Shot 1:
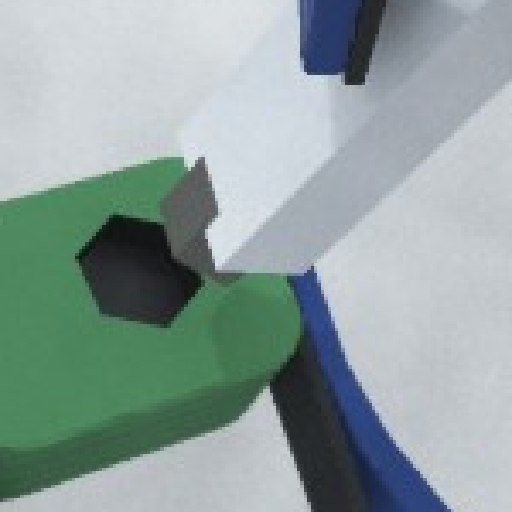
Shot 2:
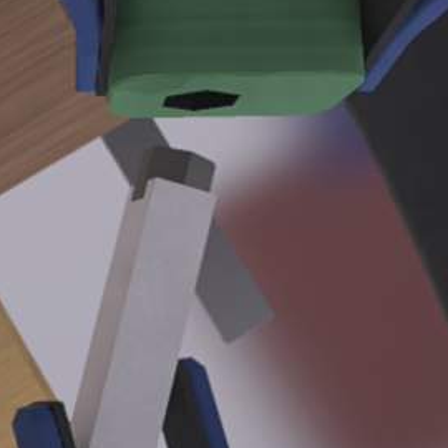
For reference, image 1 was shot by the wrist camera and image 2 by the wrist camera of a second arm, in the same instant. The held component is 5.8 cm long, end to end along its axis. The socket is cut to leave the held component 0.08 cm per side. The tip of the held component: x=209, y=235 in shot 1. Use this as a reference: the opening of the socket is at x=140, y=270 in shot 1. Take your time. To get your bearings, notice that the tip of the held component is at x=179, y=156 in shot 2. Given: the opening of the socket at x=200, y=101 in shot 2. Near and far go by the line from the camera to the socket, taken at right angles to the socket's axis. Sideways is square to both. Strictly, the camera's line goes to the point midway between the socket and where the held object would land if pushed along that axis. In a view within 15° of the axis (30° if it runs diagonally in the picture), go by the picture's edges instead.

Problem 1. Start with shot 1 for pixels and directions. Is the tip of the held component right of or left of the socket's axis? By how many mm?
Right, 4.5 mm

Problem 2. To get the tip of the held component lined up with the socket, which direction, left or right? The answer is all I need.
Left

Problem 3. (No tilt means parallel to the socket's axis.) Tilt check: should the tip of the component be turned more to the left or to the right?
right

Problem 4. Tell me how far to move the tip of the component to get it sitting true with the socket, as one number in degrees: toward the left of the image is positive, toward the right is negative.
-10°

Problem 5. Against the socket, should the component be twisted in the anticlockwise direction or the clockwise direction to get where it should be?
anticlockwise

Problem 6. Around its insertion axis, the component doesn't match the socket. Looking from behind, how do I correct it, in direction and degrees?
Counter-clockwise by 12°

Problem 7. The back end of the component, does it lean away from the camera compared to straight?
Yes

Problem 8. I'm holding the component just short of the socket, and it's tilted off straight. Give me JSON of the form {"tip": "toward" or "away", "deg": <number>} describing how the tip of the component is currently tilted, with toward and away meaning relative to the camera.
{"tip": "toward", "deg": 12}
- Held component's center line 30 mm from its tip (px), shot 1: x=378, y=58
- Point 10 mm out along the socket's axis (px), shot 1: x=164, y=225
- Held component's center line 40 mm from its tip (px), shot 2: x=120, y=397
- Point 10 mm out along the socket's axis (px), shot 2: x=202, y=159
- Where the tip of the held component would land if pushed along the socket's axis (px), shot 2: x=177, y=97
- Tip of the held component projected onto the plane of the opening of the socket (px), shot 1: x=183, y=279

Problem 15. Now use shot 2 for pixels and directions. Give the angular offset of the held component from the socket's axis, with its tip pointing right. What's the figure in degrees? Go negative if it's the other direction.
15

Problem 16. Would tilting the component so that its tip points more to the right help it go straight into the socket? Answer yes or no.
no
